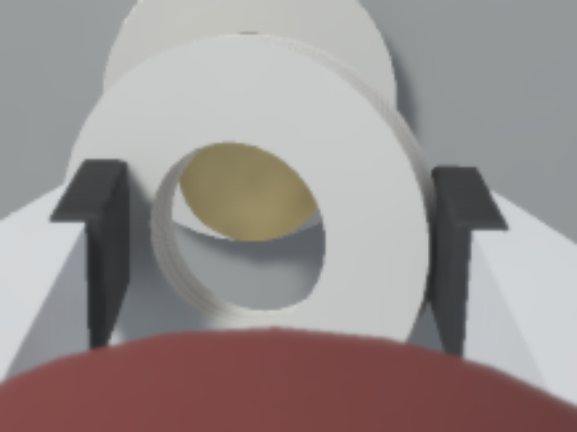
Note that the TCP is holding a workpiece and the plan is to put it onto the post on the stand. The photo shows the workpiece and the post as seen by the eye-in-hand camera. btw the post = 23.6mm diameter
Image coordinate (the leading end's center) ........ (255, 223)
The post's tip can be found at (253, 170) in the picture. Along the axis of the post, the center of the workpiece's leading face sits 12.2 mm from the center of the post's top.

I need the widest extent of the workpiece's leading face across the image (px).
378 px

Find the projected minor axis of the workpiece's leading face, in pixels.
340 px

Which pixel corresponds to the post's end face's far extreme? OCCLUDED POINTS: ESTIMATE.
(257, 241)

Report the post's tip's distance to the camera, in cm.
18.7 cm

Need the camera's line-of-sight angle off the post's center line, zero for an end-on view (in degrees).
17 degrees

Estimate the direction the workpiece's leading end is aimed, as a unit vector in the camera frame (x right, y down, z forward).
[0.35, -0.19, 0.92]

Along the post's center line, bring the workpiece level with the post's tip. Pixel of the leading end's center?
(253, 196)

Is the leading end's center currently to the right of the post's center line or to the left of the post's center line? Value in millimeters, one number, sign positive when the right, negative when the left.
-0.2

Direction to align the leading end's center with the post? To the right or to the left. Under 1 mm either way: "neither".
neither

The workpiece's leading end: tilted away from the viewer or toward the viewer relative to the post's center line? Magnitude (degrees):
away, 7 degrees

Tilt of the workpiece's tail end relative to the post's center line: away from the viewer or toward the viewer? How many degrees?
toward, 7 degrees

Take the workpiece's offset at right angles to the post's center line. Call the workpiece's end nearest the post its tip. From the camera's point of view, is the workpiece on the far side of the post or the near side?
The far side

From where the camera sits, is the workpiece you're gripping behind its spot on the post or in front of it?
Behind

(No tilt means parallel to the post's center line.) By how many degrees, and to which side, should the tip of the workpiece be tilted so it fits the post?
22° to the left

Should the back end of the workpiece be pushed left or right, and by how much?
Right, 22°
